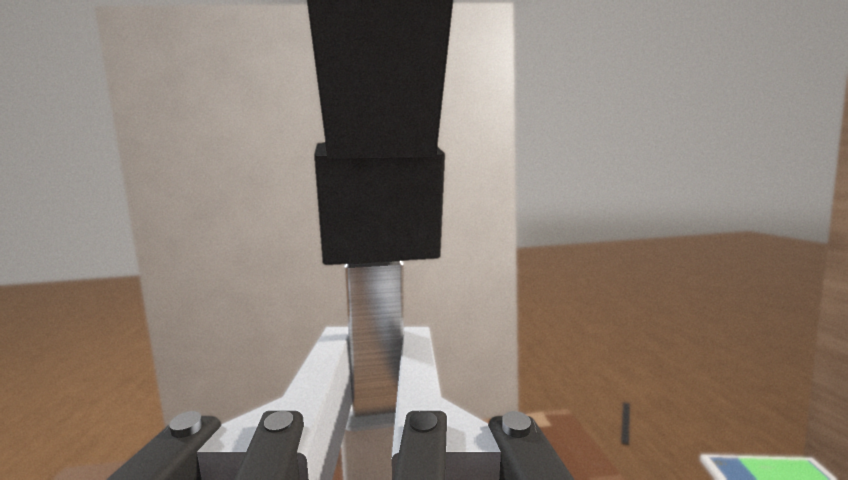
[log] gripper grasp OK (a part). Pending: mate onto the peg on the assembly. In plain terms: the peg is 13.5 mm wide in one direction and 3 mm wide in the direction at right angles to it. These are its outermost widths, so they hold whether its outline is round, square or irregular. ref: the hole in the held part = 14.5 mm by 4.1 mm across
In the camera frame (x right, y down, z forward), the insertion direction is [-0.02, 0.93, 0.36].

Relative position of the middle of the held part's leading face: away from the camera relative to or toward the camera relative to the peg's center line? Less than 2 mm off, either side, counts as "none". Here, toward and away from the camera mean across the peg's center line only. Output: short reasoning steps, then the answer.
Leading end at (380, 249), peg at (374, 260)
Gap along the axis ≈ 5.4 mm
Pushed straight on, it lands at (380, 272)
Its miss has a component of 12.3 px toward the camera
Scale that way ≈ 1.9 px/mm
Offset = 12.3 / 1.9 = 6.5 mm
So: toward
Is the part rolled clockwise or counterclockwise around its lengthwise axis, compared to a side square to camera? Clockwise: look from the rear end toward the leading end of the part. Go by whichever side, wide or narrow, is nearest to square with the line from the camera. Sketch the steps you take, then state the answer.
Across its leading end, its midline runs from (323, 252) to (435, 246)
Square to the camera, that would run from (323, 250) to (435, 248)
So it's rolled about 5° counterclockwise
So: counterclockwise
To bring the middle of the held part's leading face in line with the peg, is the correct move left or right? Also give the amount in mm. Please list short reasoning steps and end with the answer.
Leading end at (380, 249), peg at (374, 260)
Gap along the axis ≈ 5.4 mm
Pushed straight on, it lands at (380, 272)
Its miss has a component of 6.3 px right
Scale that way ≈ 4.58 px/mm
Offset = 6.3 / 4.58 = 1.4 mm
So: left, 1.4 mm
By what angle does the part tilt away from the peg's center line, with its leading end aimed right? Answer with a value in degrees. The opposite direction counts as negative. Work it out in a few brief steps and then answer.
Leading end at (380, 249)
30 mm back along its center line: (377, 98)
If it were straight, that would be at (377, 97)
The difference has a component of 0.4 px right
At about 5.54 px/mm, that's 0.4 / 5.54 = 0.1 mm
Its rear end leans asin(0.1 / 30) = 0° that way
So: 0
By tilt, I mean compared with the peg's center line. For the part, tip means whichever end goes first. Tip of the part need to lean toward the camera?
Yes
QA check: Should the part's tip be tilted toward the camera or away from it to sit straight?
The tip should be tilted 2° toward the camera.
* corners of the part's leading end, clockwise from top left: (324, 240), (429, 235), (441, 259), (322, 266)
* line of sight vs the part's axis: 66°
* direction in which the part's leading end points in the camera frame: [-0.03, 0.92, 0.39]
